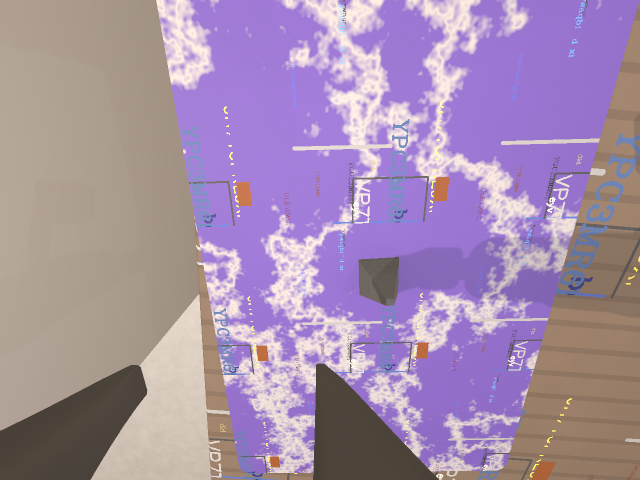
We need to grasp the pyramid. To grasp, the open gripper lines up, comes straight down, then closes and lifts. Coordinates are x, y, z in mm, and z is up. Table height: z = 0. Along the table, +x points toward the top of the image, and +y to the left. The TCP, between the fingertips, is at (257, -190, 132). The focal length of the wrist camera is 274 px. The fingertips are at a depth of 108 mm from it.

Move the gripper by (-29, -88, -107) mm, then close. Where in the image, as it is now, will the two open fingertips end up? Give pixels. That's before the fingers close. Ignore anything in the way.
(343, 300) and (429, 299)

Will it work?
Yes

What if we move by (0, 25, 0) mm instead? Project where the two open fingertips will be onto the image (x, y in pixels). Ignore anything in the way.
(80, 378) and (252, 377)

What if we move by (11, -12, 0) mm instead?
(169, 356) and (348, 355)
